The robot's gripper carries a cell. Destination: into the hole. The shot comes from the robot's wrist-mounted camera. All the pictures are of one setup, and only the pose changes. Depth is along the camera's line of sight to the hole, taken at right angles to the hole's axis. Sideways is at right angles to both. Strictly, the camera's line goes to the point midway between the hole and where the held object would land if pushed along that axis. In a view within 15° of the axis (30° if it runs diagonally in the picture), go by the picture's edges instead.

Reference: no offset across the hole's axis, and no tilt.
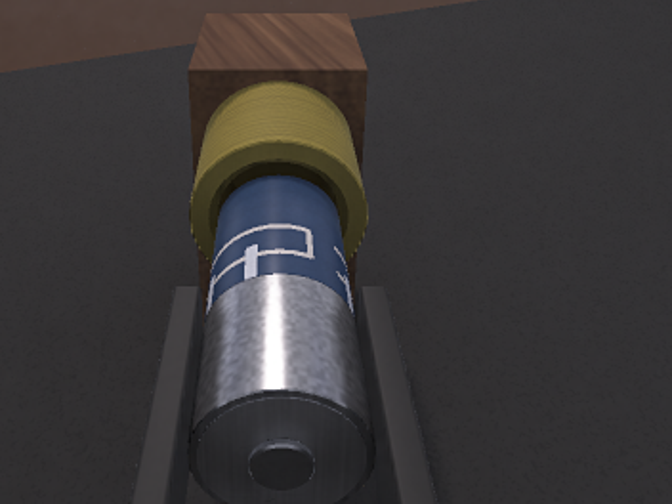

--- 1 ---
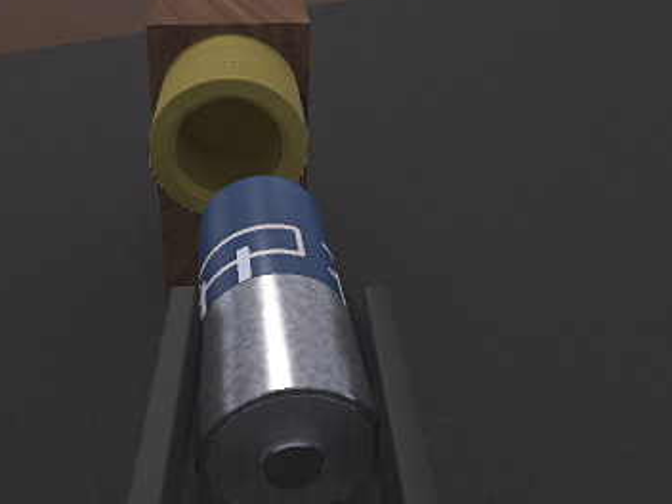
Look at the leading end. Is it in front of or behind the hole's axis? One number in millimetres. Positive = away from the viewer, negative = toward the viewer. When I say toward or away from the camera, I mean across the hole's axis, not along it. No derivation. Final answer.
6

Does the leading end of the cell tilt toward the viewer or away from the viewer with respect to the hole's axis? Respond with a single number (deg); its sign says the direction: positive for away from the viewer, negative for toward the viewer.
0
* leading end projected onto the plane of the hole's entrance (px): (258, 173)

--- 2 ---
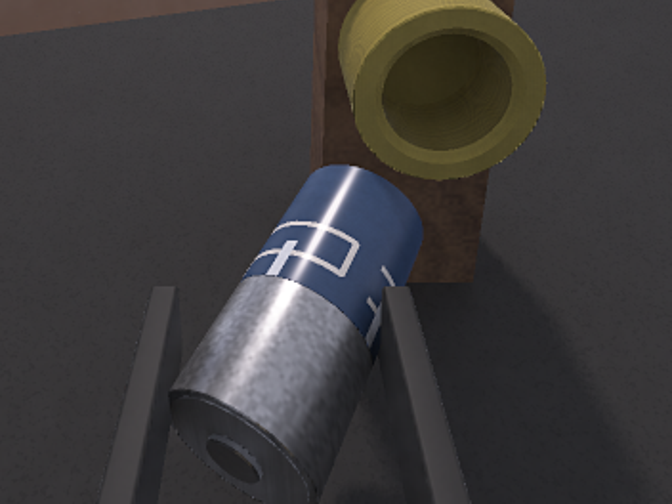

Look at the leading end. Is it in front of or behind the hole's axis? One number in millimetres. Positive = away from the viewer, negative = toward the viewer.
15

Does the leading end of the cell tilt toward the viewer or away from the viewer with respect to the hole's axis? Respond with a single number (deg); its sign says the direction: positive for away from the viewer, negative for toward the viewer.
0
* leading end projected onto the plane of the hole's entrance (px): (357, 195)

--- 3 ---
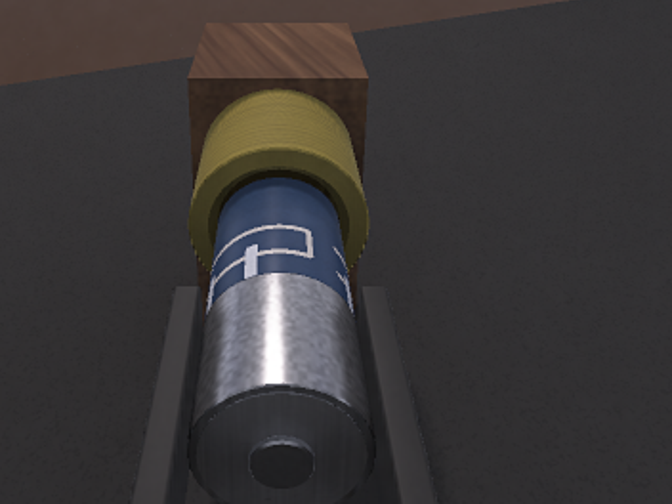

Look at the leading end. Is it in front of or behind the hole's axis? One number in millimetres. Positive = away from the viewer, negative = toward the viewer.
0

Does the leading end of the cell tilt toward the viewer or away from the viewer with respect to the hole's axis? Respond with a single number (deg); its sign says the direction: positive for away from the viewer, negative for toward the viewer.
0
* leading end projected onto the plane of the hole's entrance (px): (278, 228)

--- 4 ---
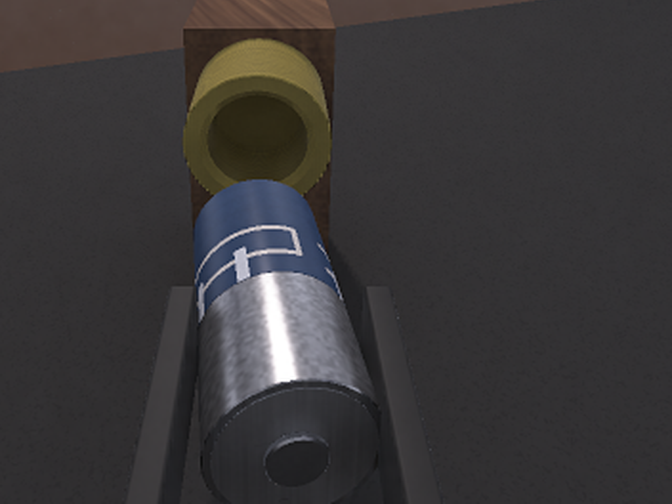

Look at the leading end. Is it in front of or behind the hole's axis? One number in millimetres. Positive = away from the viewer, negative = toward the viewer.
4

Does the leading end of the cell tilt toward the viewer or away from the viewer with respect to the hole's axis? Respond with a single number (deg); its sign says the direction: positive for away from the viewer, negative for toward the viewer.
0
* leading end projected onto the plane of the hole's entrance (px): (258, 160)

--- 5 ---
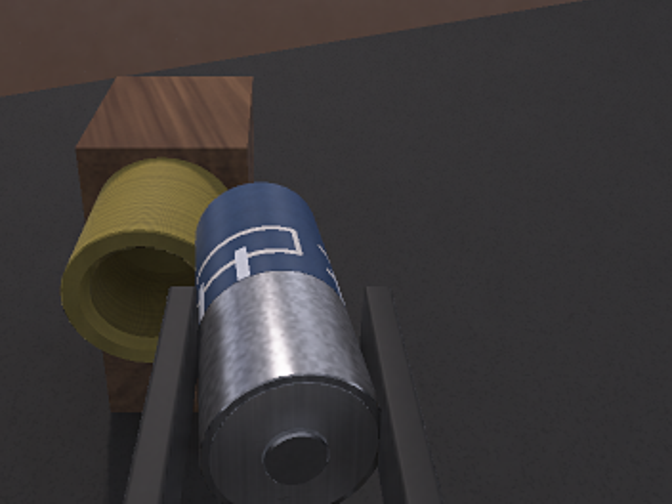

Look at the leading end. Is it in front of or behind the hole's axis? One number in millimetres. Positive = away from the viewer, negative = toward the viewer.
-24

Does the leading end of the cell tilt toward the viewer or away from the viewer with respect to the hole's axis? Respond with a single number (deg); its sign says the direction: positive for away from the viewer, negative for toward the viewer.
5
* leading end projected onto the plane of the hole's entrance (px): (256, 229)

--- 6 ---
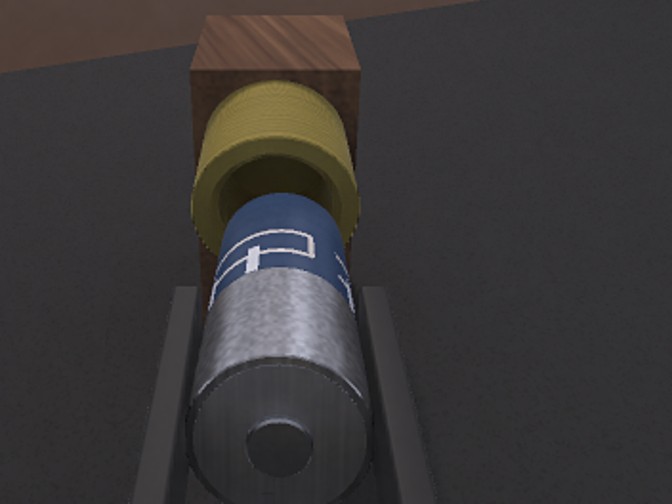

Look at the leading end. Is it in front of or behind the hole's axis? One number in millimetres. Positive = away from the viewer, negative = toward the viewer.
2

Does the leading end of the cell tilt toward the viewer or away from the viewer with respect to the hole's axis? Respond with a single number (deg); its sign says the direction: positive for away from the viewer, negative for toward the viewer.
10
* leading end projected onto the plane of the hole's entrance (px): (281, 218)

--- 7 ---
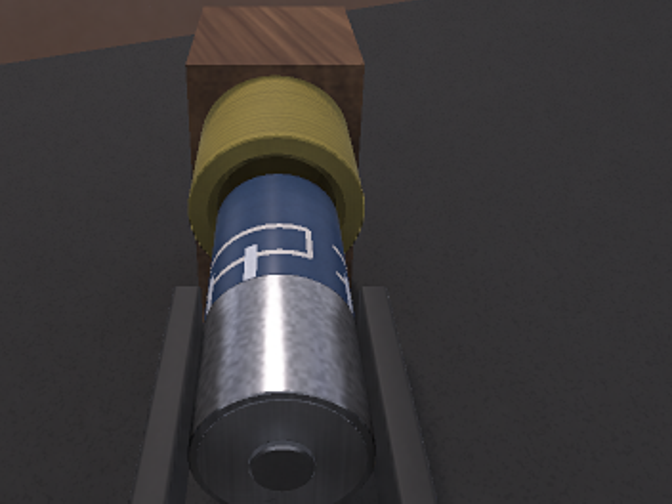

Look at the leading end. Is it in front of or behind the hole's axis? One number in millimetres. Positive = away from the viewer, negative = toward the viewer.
0

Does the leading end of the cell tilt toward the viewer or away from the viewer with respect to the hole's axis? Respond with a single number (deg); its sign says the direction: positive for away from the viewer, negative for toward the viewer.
0
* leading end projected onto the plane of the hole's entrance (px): (277, 213)
